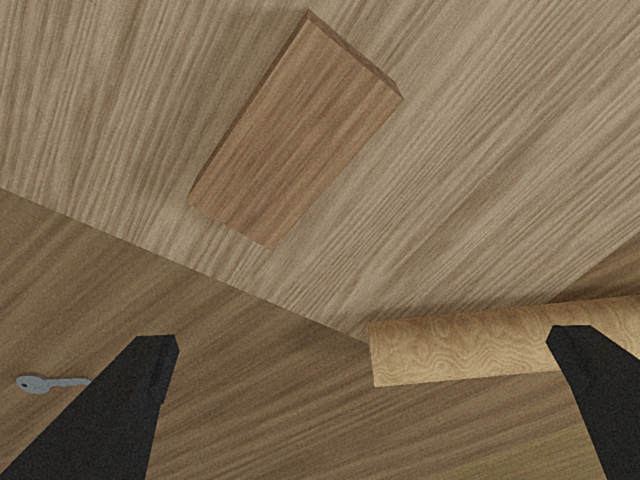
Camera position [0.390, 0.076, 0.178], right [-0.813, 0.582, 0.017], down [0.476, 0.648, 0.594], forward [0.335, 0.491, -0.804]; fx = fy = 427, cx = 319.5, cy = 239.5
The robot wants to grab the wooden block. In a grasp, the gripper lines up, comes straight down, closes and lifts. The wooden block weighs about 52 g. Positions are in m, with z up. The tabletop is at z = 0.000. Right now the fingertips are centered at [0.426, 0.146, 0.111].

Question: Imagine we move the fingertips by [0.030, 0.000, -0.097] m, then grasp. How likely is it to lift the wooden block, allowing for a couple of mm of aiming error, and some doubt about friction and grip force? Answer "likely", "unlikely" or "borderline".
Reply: borderline

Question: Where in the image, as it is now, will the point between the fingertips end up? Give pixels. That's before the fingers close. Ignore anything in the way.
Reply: [285, 193]
